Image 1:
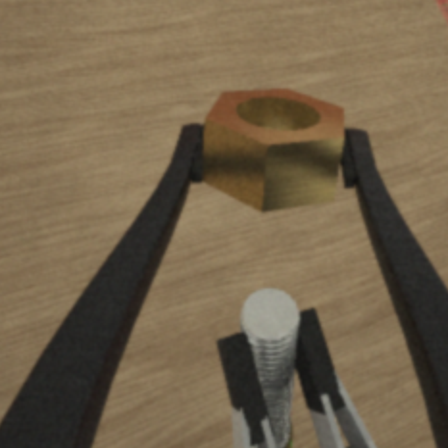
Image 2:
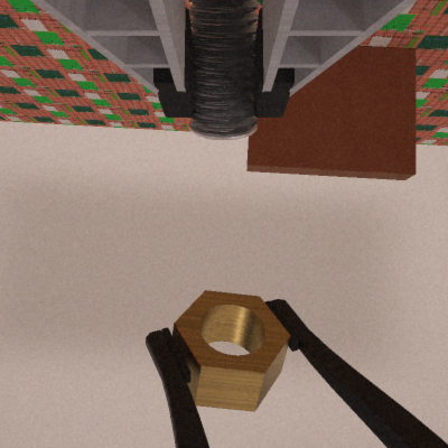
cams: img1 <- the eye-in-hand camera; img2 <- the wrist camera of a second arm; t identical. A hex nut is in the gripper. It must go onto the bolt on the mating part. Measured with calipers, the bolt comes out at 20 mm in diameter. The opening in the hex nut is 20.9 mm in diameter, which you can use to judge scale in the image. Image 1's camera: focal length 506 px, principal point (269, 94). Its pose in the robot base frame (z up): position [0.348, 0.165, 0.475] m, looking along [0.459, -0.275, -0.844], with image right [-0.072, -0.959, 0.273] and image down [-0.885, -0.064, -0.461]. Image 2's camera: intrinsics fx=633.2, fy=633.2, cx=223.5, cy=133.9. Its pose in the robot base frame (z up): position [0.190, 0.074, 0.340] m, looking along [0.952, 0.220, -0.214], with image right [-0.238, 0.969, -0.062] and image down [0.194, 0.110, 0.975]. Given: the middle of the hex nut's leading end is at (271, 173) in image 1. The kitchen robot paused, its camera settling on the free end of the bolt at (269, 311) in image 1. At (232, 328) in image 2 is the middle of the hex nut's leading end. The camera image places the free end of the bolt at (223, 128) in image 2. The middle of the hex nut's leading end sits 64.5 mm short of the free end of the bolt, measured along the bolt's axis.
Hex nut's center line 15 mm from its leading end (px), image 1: (277, 120)
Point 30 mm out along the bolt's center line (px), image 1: (271, 249)
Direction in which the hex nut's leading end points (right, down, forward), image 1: [-0.09, 0.93, 0.35]
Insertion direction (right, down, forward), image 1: [-0.02, 0.85, 0.52]
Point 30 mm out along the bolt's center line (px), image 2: (223, 222)
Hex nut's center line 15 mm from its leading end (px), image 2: (226, 361)
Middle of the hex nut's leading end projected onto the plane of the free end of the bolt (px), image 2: (234, 135)
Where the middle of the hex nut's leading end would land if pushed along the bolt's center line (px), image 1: (267, 328)
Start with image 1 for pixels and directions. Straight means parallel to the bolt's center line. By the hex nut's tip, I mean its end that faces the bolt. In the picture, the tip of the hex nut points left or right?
left
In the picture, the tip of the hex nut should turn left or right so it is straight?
right
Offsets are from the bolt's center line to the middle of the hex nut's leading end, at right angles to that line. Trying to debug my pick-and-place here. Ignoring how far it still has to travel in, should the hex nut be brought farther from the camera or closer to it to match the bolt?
Farther
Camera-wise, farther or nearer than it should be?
Nearer
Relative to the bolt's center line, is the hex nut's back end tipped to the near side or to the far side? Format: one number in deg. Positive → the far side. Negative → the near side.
11
